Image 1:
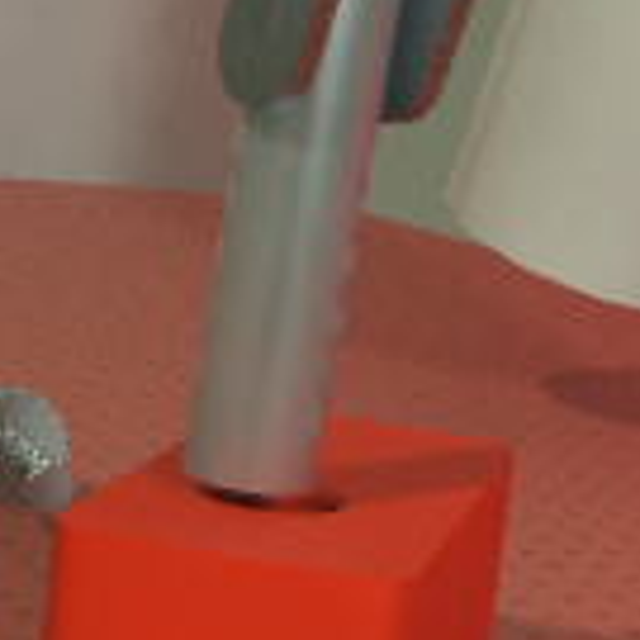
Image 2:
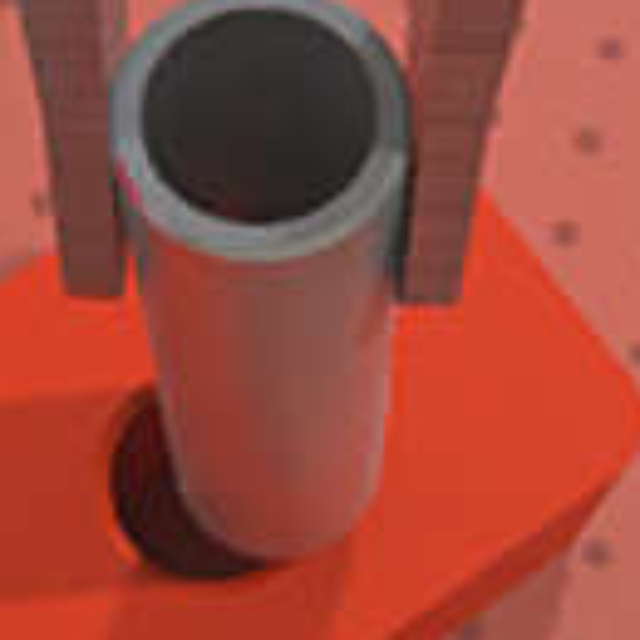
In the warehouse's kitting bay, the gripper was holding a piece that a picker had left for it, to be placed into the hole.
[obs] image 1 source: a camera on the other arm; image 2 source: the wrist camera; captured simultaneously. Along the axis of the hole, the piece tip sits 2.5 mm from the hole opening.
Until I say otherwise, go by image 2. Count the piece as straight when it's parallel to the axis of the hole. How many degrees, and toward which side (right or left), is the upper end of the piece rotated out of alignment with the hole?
1.7° to the left
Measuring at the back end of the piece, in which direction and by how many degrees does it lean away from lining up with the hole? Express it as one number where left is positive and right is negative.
+1.7°
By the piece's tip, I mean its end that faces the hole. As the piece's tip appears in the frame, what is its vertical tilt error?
Tip tilted down
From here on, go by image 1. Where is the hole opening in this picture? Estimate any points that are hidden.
[272, 494]
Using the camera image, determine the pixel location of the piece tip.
[247, 476]
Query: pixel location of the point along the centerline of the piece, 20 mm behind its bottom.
[278, 296]
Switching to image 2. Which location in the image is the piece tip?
[277, 458]
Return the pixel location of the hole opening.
[211, 477]
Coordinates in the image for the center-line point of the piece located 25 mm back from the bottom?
[271, 344]
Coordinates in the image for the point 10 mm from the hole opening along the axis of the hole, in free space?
[209, 445]
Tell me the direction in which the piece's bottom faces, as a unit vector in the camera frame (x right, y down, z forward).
[0.06, 0.32, 0.95]
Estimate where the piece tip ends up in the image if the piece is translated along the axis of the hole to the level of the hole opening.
[276, 466]
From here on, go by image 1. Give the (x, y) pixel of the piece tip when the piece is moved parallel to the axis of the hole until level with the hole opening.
[244, 498]
